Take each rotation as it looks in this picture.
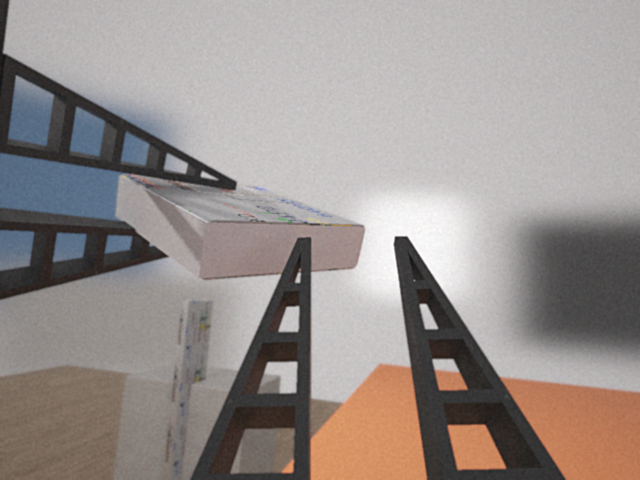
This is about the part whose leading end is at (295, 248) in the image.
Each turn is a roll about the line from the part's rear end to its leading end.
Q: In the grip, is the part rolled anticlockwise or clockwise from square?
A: Anticlockwise
